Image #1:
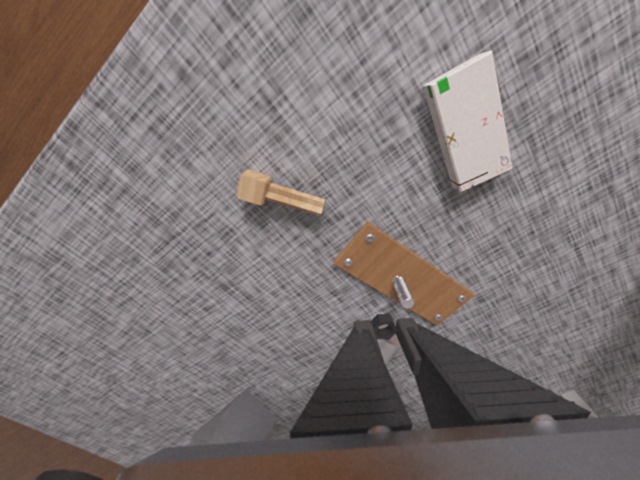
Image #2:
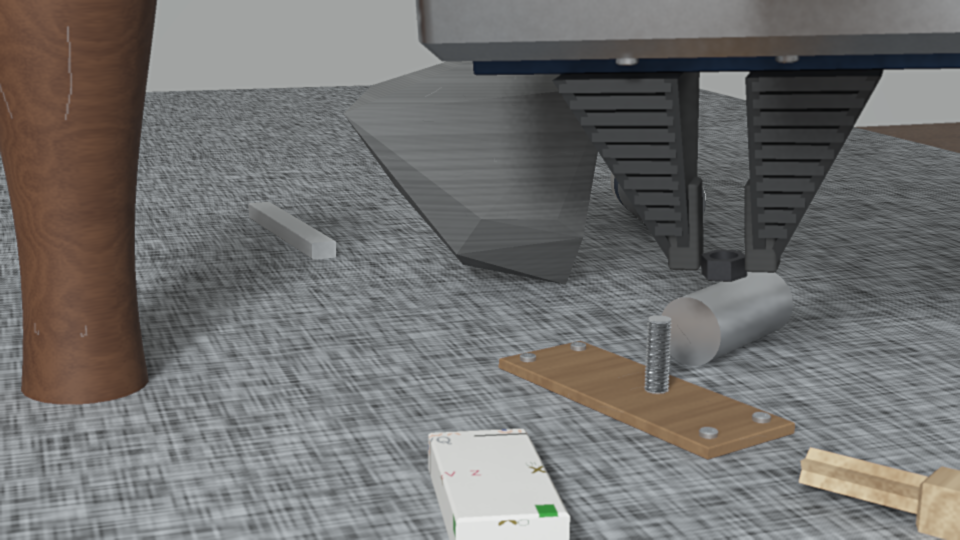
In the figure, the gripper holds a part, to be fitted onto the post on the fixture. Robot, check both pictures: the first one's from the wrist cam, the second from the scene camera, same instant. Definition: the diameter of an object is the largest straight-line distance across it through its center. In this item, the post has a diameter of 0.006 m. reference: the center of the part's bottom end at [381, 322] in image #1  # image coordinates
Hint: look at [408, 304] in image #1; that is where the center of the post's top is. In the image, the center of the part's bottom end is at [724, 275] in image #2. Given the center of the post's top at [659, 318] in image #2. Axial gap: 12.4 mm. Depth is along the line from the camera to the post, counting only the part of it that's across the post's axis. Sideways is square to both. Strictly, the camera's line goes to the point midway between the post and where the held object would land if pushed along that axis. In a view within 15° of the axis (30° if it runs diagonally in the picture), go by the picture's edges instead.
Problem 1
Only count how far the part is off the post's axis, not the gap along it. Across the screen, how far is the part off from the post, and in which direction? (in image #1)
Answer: 13.9 mm to the left
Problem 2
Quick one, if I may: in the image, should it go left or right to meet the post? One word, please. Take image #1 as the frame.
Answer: right
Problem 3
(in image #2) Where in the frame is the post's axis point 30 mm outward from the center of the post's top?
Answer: [664, 198]
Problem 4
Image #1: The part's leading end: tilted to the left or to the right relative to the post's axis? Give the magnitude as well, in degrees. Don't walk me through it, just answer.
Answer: left, 4°
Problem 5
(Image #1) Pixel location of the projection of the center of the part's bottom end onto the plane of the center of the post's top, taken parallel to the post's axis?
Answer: [376, 302]
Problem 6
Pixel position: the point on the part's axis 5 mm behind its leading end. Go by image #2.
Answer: [723, 255]
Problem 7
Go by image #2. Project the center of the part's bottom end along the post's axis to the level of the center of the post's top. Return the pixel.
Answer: [721, 325]
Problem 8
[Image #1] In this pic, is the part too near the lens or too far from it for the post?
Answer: Too near
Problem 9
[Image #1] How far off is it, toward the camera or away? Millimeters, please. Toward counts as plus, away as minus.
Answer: +6.4 mm
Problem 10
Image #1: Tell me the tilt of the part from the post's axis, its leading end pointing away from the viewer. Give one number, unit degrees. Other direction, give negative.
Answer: 2
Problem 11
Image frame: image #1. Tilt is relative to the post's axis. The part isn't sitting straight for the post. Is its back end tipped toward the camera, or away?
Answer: Toward
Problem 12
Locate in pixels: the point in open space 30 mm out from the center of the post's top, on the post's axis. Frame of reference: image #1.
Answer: [431, 359]
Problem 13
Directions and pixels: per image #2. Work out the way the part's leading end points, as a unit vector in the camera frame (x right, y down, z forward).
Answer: [0.06, 0.96, 0.29]
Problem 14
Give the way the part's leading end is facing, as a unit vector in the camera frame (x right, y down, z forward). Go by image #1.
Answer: [-0.05, -0.41, 0.91]
